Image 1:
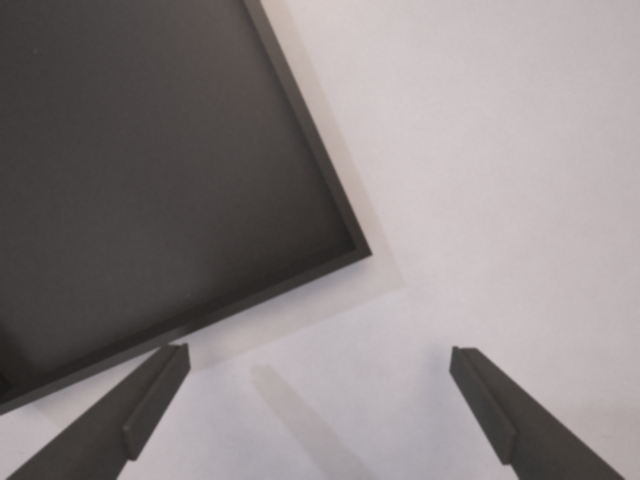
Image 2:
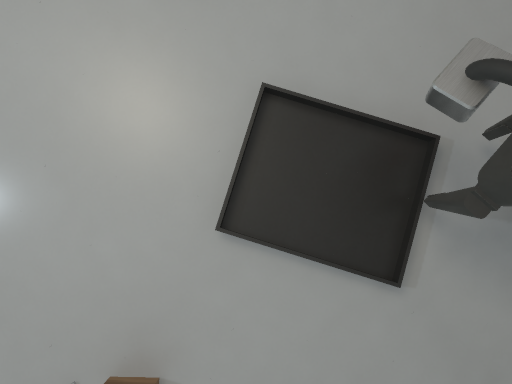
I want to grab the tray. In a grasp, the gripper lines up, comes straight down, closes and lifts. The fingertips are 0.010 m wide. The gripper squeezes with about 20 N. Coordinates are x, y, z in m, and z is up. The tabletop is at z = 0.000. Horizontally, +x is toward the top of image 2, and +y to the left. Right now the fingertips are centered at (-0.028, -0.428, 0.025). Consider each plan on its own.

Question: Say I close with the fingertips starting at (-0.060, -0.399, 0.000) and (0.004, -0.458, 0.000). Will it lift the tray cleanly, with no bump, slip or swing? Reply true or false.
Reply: false

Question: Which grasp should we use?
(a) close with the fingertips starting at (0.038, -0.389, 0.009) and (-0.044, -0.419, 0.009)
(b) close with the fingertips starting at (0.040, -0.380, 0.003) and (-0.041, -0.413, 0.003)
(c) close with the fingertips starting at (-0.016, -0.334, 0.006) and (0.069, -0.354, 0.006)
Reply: (c)

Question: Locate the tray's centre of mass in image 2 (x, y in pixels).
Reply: (326, 183)

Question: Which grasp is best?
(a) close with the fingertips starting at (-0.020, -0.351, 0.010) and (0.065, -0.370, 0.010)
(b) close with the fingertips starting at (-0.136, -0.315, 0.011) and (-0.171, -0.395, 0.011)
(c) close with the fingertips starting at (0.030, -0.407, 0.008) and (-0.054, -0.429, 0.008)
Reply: (a)

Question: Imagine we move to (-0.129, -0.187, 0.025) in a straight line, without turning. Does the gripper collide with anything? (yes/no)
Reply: no

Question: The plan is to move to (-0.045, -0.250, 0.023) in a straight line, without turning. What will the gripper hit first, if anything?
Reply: Nothing

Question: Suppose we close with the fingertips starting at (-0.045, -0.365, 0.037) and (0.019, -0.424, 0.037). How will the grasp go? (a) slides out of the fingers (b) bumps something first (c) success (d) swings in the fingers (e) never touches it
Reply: e

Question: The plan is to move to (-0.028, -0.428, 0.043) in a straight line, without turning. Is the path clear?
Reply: Yes.

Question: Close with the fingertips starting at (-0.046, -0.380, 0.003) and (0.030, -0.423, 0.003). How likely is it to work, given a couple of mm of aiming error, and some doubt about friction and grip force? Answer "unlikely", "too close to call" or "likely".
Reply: too close to call
